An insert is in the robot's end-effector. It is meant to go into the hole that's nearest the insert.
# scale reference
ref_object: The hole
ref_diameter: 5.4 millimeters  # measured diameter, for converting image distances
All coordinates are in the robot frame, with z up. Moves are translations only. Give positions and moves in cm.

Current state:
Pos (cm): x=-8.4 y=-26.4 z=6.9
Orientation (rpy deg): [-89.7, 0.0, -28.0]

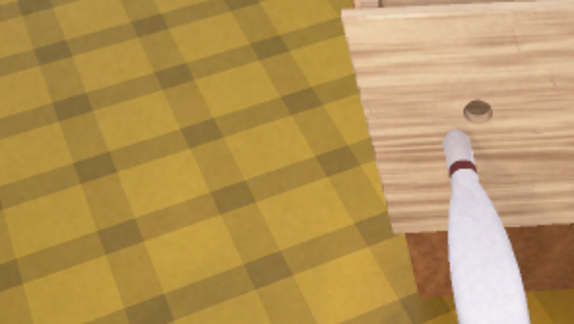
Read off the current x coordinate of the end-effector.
-8.4 cm
